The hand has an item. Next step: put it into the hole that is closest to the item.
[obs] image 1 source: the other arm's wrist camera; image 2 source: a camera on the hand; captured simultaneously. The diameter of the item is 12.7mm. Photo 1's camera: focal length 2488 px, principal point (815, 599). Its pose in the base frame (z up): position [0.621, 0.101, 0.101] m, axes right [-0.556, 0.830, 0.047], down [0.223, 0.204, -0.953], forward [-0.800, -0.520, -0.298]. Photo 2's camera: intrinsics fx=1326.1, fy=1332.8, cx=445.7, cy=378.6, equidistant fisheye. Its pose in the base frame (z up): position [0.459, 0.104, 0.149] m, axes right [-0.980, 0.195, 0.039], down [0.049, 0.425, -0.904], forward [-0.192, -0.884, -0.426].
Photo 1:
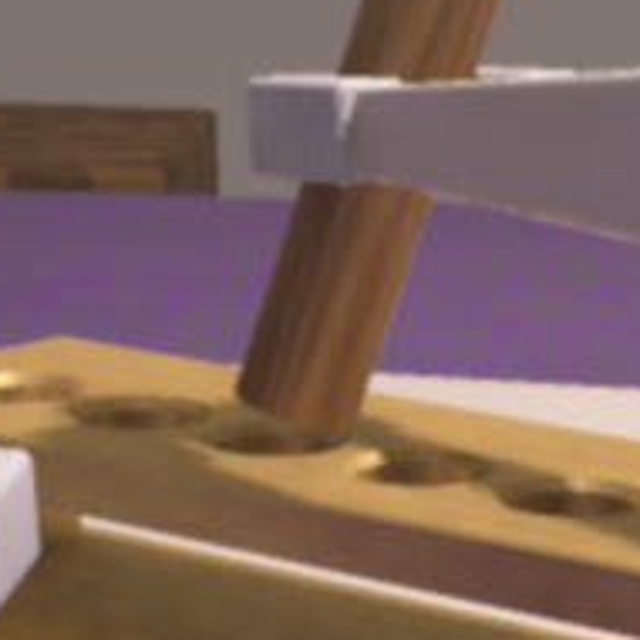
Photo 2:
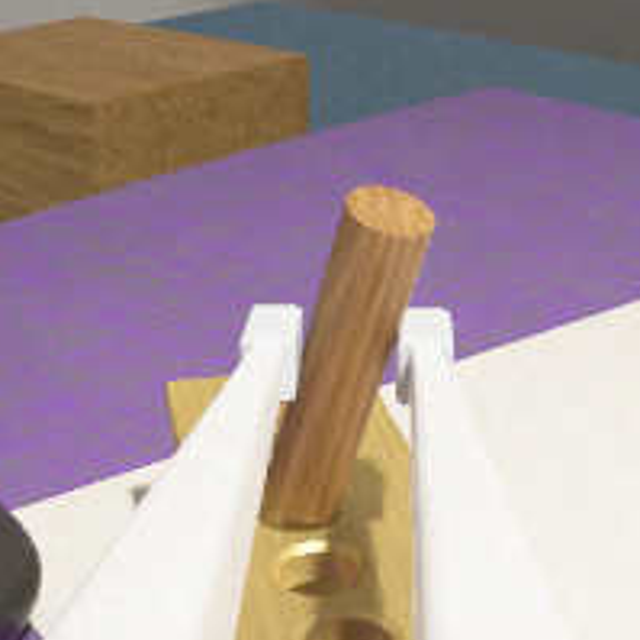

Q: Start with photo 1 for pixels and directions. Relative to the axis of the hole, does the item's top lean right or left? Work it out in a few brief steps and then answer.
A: Tip at (293, 408)
30 mm back along its center line: (387, 130)
If it were straight, that would be at (289, 111)
The difference has a component of 97.8 px right
At about 10.29 px/mm, that's 97.8 / 10.29 = 9.5 mm
Its top leans asin(9.5 / 30) = 18° that way, so its tip points left
So: Right
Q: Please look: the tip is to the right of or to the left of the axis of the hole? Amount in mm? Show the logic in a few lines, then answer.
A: Tip at (293, 408), hole at (276, 438)
Gap along the axis ≈ 3.4 mm
Pushed straight in, it lands at (294, 441)
Its miss has a component of 18.4 px right
Scale that way ≈ 9.95 px/mm
Offset = 18.4 / 9.95 = 1.8 mm
So: Right, 1.8 mm
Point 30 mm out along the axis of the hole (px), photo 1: (270, 144)
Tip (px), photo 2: (302, 495)
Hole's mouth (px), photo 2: (297, 507)
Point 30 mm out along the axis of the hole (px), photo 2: (295, 337)
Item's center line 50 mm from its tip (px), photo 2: (383, 236)
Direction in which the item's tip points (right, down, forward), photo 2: [-0.29, 0.76, 0.58]
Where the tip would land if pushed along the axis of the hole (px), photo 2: (302, 513)
